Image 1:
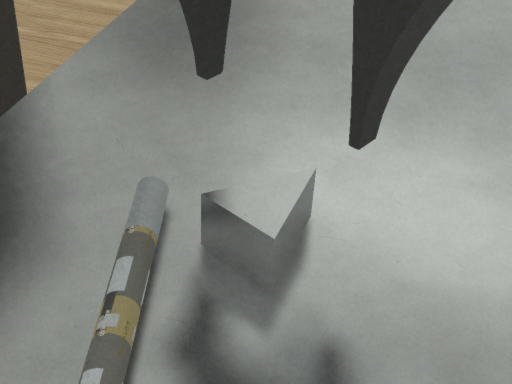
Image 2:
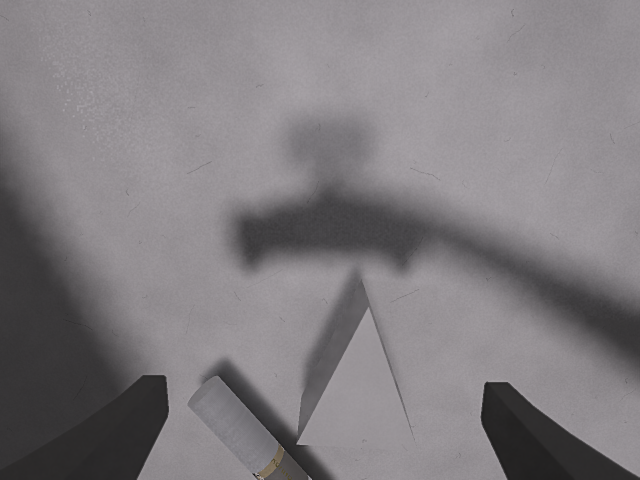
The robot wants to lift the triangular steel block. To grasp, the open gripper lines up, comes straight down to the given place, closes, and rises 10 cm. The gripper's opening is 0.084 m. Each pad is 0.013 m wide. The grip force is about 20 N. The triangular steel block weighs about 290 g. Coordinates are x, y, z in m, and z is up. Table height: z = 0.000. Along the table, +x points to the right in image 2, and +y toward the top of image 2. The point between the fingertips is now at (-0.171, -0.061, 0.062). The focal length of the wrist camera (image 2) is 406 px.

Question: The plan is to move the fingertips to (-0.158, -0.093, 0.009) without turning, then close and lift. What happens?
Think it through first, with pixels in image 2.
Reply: Open fingertips: (255, 385) and (459, 389)
Their height above the table: 0.009 m
Way in: clear.
The fingers overlap it by 0.021 m from their tips.
Width at the pads: 0.042 m
Once gripped, the pads press on it about 20° from head-on.
Weight: about 290 g
Center of mass: (357, 380), 0.007 m horizontally from the middle of where it's gripped
The pads can hold that.
Answer: It's held firmly, and lifts cleanly.

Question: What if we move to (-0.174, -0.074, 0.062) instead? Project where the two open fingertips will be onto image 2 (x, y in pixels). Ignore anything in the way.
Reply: (159, 435) and (466, 442)

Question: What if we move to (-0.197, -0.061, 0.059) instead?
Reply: (80, 385) and (382, 391)
